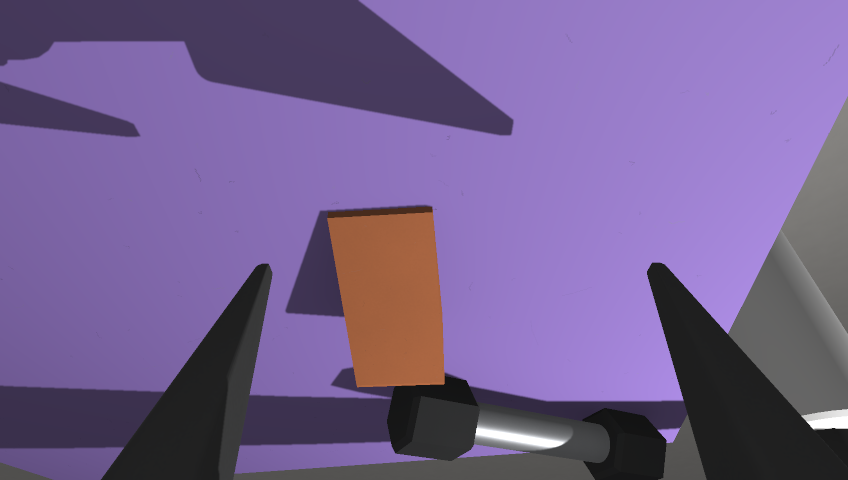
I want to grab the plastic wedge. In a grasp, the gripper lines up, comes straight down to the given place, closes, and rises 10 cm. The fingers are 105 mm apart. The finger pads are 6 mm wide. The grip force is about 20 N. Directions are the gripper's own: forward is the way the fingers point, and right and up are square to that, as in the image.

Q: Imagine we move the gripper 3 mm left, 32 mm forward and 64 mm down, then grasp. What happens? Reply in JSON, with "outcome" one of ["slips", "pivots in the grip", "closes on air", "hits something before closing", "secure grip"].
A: {"outcome": "secure grip"}

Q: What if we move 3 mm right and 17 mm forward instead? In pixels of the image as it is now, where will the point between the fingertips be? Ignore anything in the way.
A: [468, 223]

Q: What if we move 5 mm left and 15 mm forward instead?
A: [441, 226]
